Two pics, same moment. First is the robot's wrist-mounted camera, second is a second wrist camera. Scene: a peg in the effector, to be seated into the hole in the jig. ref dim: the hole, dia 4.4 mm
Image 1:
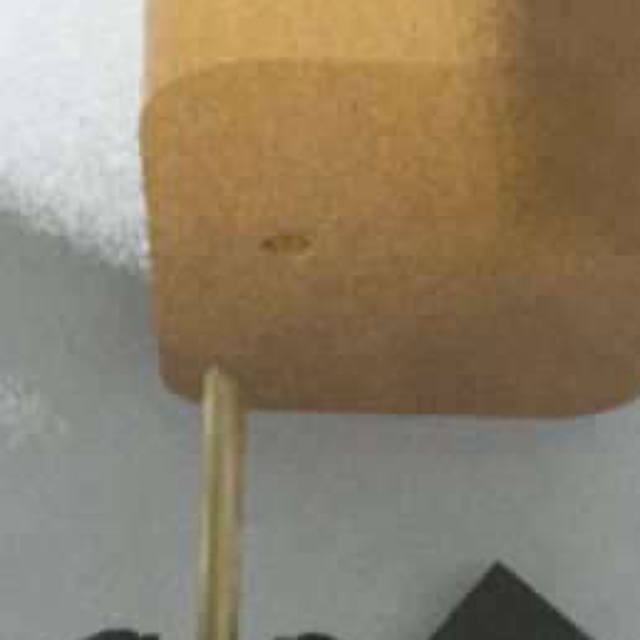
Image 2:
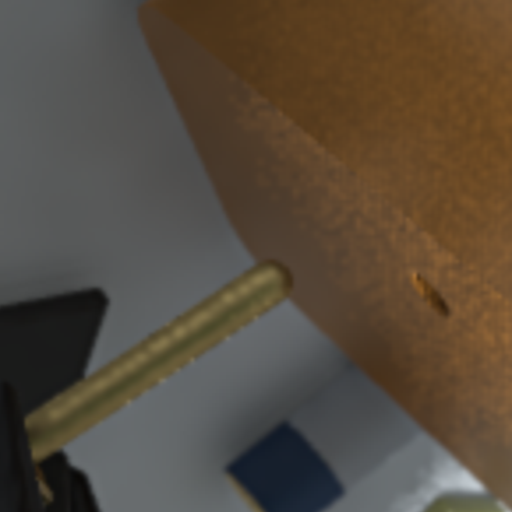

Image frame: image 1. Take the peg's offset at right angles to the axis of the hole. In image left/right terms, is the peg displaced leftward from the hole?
Yes
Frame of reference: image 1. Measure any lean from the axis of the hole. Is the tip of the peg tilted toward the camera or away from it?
toward
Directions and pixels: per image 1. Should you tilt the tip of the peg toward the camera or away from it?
away
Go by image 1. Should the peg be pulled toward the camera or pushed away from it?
pulled
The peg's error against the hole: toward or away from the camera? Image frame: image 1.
Away
